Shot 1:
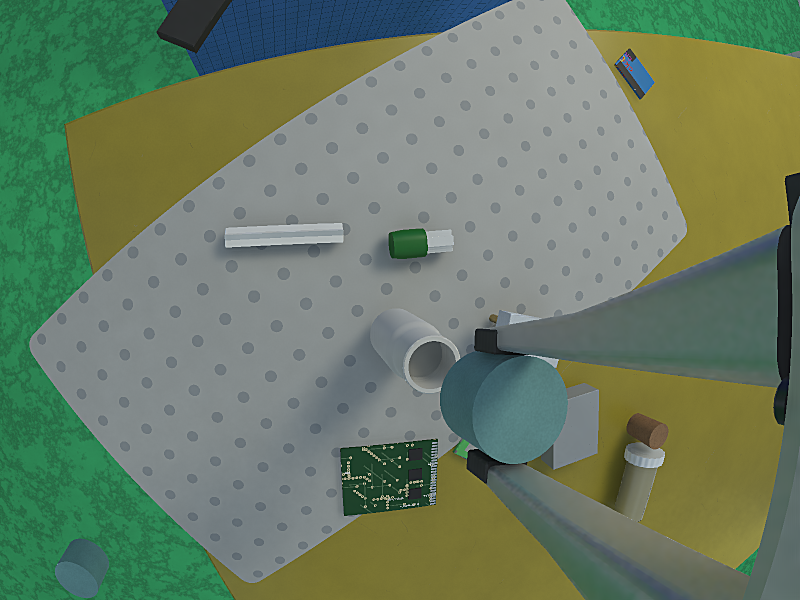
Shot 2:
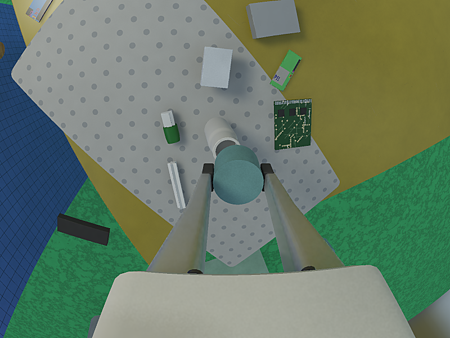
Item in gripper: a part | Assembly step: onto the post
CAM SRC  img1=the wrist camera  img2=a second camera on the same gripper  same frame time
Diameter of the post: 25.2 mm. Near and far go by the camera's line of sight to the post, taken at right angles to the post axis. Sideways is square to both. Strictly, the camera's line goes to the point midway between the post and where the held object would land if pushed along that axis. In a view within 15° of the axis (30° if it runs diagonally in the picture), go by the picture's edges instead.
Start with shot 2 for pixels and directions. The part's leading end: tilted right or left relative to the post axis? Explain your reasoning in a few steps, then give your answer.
Leading end at (236, 165)
20 mm back along its center line: (237, 178)
If it were straight, that would be at (242, 178)
The difference has a component of 4.5 px left
At about 1.57 px/mm, that's 4.5 / 1.57 = 2.9 mm
Its rear end leans asin(2.9 / 20) = 8° that way, so its leading end points right
Answer: right

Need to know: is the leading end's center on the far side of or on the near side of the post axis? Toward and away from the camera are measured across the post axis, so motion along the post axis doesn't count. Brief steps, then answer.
Shot 2: leading end at (236, 165), post at (227, 151)
Shot 1: leading end at (483, 396), post at (432, 365)
Let g be the gap along the axis, d the offset away from shot 2's camera, and s the offset to the right in shot 2
s ≈ 1.8 mm
In shot 2 it looks 11.8 mm out along the axis: 0.39 g + 0.92 d - 0.01 s = 11.8
In shot 1 it looks 19.7 mm out along the axis: 0.4 g - 0.45 d + 0.8 s = 19.7
Solving: g = 40.7 mm, d = -4.4 mm
Answer: near side

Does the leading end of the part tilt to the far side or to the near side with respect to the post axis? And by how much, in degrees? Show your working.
If it were straight, the part would be seen about 27° from end-on
It's seen about 24° from end-on
Its rear end leans 27 - 24 = 3° to the near side, so its leading end points to the far side
Answer: 3° to the far side

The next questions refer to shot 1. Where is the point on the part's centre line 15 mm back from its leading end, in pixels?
(504, 404)

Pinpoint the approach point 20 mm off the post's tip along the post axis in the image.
(449, 379)

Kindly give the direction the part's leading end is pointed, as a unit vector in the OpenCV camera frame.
[-0.25, 0.03, 0.97]

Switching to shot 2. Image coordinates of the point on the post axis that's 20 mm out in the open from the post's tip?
(231, 160)

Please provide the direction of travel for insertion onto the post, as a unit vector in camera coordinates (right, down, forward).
[-0.16, -0.42, 0.89]

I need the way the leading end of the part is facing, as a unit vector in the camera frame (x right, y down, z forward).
[0.00, -0.42, 0.91]

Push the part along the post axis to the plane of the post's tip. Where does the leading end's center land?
(227, 146)

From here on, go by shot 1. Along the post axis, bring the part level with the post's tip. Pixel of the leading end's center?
(443, 365)

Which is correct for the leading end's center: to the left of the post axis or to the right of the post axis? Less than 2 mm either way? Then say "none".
right

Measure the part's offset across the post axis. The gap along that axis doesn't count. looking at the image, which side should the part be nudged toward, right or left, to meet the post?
left
